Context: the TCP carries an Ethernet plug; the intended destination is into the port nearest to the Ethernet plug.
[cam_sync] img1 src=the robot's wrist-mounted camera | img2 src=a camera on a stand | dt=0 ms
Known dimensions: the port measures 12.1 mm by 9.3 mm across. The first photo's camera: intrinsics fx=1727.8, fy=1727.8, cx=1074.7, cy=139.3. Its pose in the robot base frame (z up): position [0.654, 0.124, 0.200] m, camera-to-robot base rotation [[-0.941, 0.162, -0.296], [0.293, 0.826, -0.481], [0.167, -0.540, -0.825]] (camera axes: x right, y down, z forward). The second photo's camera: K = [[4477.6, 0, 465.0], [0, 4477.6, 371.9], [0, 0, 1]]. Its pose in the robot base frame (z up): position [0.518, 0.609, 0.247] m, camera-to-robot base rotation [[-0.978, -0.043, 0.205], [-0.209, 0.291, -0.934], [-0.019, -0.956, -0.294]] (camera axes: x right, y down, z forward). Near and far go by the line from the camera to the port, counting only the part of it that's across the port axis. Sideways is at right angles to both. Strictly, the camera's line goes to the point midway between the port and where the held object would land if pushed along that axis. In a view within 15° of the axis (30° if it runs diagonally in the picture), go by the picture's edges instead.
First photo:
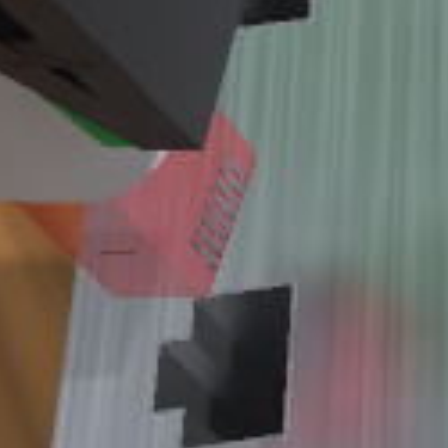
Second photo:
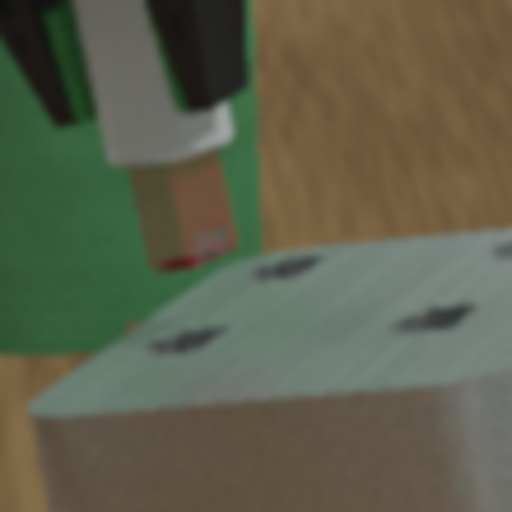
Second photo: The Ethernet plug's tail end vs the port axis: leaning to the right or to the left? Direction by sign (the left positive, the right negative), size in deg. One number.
1

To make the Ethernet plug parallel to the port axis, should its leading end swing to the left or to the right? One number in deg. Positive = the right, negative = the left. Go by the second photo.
-1
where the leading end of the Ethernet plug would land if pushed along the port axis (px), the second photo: [208, 327]
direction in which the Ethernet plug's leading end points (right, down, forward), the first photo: [0.03, 0.54, 0.84]
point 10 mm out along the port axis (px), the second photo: [176, 269]

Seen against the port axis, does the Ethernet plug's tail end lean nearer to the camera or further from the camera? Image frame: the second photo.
further

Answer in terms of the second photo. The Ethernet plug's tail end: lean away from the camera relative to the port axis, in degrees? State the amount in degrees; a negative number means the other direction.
2
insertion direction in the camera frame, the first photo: [-0.01, 0.52, 0.85]

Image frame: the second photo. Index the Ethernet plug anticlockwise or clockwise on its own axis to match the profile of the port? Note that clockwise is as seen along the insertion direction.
anticlockwise
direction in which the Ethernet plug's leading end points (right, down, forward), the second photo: [0.19, 0.96, 0.20]
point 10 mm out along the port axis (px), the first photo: [178, 304]
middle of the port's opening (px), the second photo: [190, 341]
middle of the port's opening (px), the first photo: [238, 365]
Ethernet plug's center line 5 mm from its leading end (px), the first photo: [154, 189]
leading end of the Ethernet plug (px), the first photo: [188, 226]
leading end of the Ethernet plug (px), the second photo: [195, 260]
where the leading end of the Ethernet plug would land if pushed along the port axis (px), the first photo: [242, 286]
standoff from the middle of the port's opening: 9.4 mm

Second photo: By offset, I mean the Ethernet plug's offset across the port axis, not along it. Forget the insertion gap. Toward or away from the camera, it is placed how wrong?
Too far away from the camera
